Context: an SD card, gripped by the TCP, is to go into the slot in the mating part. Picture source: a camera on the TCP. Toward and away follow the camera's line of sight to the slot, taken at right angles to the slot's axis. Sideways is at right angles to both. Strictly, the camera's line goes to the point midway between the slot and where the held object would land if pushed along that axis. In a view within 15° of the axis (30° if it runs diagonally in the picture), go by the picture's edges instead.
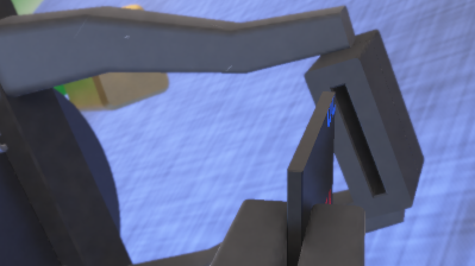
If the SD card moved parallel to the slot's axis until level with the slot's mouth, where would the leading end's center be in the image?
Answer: (351,114)
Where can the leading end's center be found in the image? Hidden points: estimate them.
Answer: (327,156)
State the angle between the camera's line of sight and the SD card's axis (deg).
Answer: 25 degrees
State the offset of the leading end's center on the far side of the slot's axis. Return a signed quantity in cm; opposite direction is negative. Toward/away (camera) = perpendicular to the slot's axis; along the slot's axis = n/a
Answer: -0.46
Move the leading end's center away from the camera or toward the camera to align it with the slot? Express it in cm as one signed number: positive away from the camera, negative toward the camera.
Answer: 0.46
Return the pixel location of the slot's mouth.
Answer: (359,142)
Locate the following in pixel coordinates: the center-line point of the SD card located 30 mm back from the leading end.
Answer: (297,243)
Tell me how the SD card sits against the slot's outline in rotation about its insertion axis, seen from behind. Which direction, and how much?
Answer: Clockwise, 22 degrees
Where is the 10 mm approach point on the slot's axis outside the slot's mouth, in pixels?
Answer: (350,162)
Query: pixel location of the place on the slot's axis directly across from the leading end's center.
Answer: (337,187)
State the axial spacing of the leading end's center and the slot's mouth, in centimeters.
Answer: 2.14 cm
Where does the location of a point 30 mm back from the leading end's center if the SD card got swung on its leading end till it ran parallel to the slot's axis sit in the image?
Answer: (278,242)
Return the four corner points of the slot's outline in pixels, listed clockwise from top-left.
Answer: (332,88), (345,85), (386,193), (373,196)
